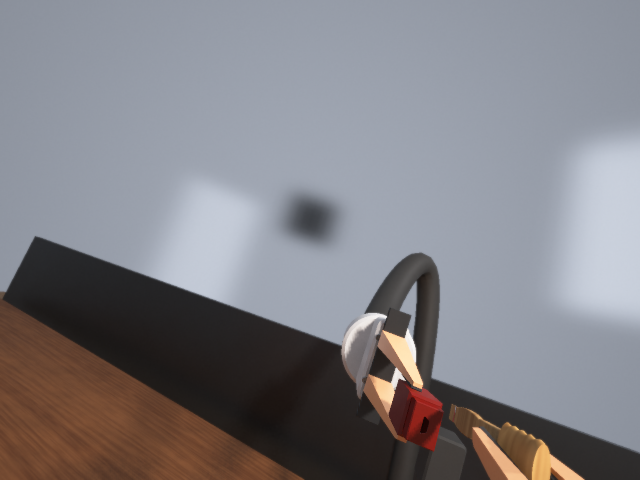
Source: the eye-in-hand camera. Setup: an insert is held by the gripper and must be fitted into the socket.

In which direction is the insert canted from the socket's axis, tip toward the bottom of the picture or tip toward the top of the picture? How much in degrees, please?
Down, 1.8°

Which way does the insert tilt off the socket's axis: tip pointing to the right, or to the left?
Left

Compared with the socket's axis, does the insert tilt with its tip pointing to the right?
No

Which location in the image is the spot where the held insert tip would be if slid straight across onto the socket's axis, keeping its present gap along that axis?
(428, 429)

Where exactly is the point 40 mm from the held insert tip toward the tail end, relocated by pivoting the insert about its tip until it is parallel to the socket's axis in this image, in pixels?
(509, 462)

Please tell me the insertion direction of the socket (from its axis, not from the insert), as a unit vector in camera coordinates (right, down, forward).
[0.08, 0.25, 0.96]

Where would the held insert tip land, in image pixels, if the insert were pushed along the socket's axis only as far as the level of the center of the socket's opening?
(448, 408)

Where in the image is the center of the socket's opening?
(424, 425)

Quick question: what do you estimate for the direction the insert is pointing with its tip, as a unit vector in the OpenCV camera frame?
[0.02, 0.28, 0.96]

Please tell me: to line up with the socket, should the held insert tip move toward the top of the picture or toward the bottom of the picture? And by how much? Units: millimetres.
Down, 6.3 mm

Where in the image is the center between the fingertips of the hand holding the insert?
(492, 434)

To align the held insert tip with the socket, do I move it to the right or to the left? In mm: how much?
Left, 9.6 mm

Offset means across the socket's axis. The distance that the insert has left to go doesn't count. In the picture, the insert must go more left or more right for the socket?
More left

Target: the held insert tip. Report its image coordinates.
(452, 411)
